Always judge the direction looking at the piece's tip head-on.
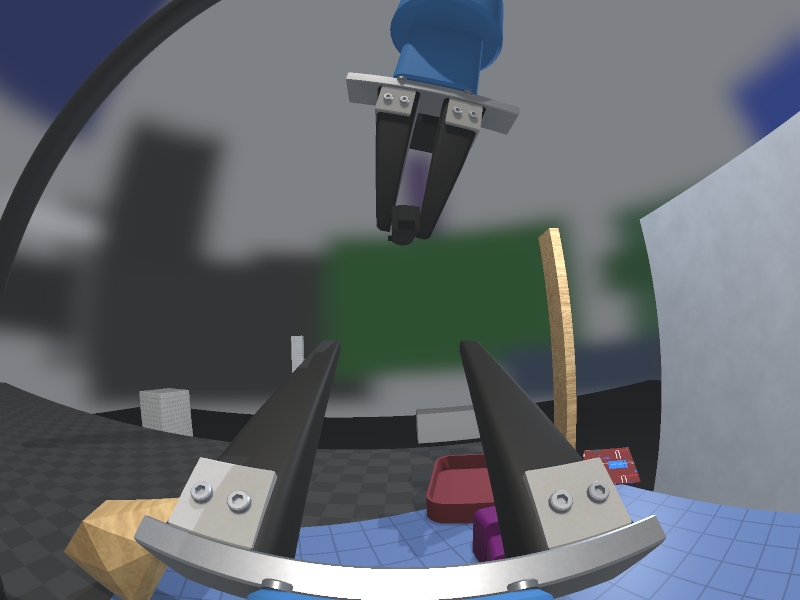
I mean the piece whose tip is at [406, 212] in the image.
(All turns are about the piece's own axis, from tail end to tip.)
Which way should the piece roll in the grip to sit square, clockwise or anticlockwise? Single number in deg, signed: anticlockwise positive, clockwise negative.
-11
